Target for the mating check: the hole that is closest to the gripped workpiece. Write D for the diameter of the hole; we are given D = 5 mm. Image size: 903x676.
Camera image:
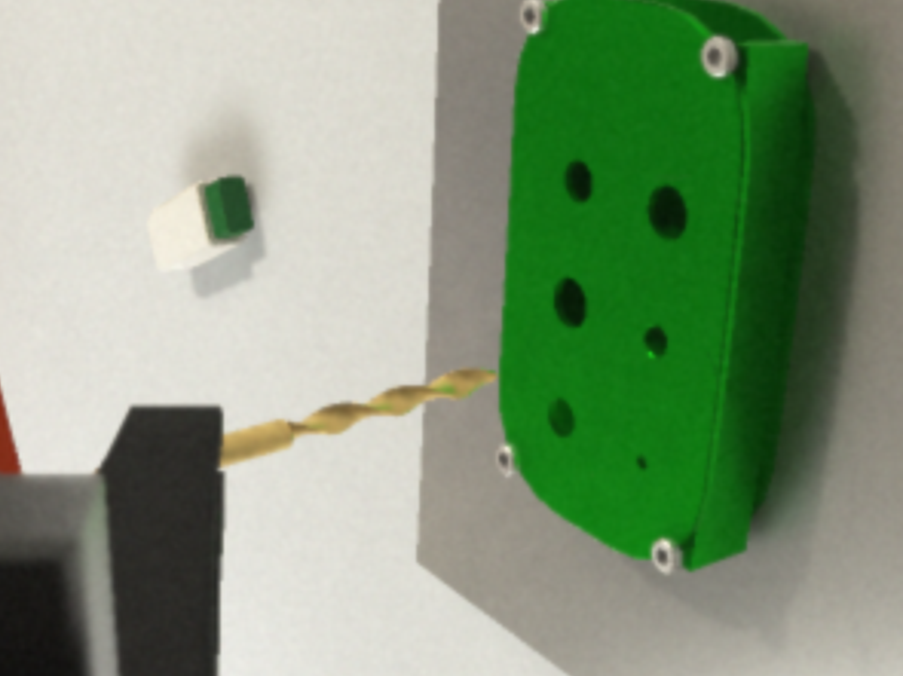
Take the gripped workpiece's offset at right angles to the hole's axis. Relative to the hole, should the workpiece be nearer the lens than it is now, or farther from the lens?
Farther

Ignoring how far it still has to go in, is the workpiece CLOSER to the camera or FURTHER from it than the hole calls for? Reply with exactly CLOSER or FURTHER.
CLOSER

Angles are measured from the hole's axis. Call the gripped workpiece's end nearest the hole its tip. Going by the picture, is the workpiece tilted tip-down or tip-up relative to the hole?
tip-up

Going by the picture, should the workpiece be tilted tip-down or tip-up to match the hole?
tip-down
